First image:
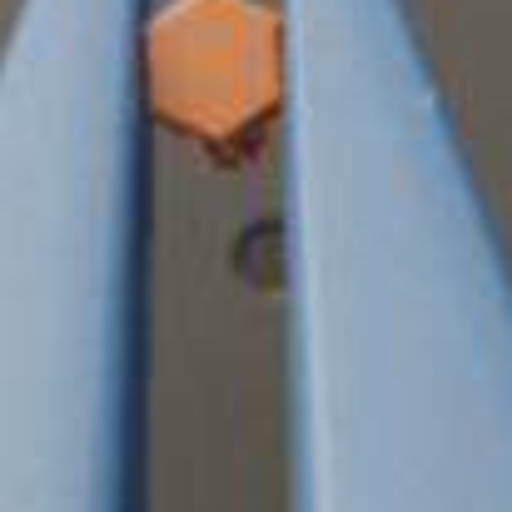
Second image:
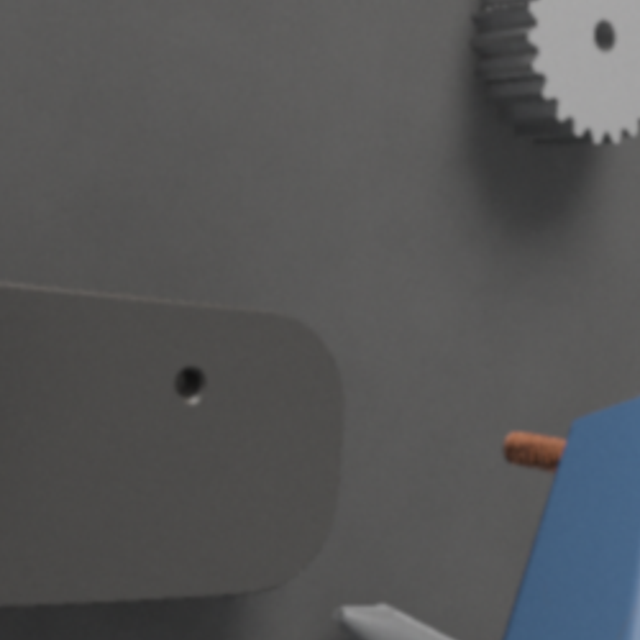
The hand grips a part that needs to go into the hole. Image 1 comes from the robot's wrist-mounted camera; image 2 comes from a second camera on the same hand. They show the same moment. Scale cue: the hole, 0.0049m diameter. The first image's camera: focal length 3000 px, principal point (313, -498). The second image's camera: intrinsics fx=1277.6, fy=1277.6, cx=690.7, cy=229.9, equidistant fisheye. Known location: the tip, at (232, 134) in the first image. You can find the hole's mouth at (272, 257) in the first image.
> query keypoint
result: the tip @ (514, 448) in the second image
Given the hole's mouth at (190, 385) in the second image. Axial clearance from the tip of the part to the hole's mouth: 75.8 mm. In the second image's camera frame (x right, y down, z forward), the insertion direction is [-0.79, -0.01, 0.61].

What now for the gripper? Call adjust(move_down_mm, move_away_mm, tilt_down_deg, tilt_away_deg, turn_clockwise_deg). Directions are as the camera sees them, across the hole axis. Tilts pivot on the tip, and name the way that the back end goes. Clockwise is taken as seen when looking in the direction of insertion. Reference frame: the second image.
adjust(0.3, 0.0, 0, 0, 0)
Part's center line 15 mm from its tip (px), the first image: (221, 95)
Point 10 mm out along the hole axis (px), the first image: (268, 246)
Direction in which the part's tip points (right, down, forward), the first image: [0.01, 0.32, 0.95]
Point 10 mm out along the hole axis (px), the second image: (221, 391)
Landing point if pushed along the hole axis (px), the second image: (190, 383)
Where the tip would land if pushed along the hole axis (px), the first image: (270, 254)
